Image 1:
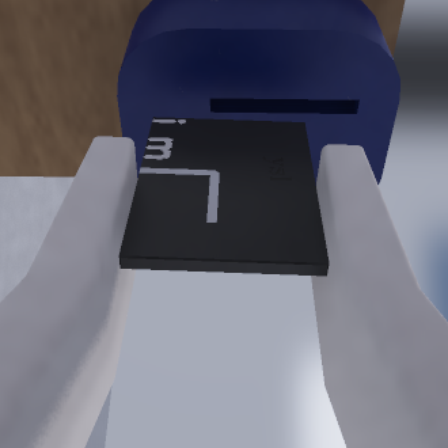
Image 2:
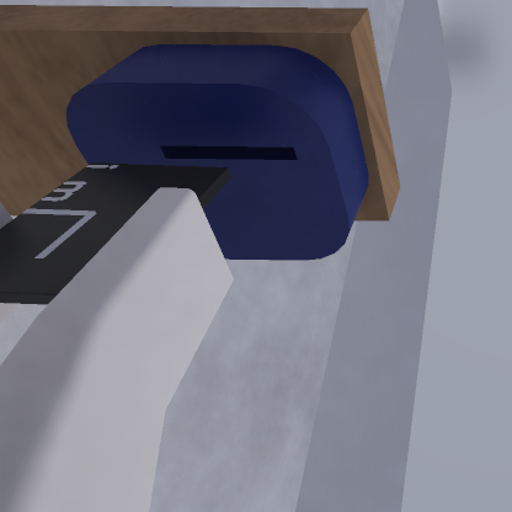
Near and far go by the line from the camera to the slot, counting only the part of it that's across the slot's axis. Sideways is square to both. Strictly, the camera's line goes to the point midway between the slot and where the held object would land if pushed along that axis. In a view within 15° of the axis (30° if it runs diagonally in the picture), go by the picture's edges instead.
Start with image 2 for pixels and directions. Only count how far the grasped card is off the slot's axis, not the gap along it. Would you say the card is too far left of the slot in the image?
Yes
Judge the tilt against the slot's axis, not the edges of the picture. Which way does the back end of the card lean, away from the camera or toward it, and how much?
Toward the camera, 3 degrees.
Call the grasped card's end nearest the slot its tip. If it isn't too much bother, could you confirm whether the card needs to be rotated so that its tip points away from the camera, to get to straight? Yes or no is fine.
No
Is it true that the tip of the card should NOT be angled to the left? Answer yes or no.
no
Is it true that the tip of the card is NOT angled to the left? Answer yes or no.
yes
